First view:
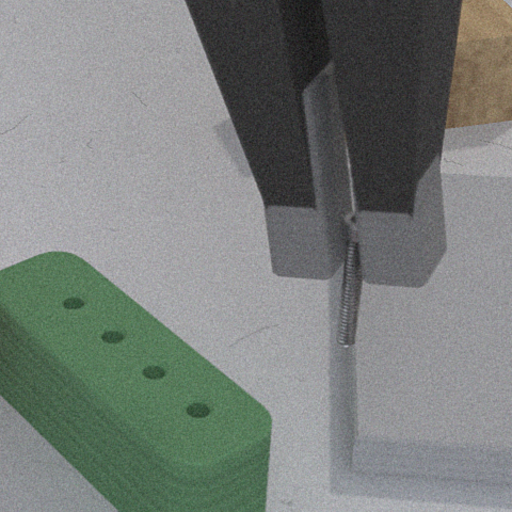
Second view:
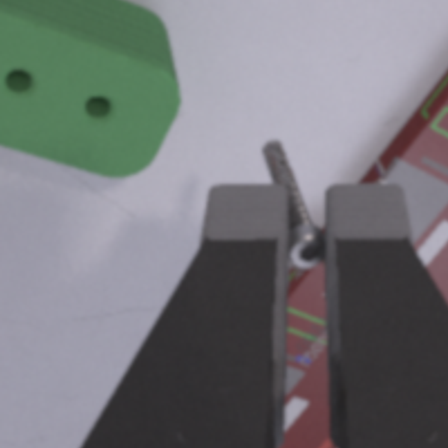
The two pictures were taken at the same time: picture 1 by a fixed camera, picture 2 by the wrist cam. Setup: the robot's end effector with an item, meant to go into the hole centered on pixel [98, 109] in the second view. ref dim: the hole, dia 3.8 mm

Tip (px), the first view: (346, 341)
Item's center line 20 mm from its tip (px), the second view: (305, 242)
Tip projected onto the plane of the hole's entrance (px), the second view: (248, 79)
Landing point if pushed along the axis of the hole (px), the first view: (335, 439)
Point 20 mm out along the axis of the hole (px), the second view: (102, 186)
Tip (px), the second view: (272, 148)
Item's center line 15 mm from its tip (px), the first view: (354, 259)
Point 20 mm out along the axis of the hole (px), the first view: (202, 307)
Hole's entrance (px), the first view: (198, 407)

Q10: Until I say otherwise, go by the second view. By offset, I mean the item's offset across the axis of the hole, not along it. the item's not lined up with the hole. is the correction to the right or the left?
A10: to the left

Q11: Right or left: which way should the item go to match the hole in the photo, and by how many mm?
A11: Left, 22 mm
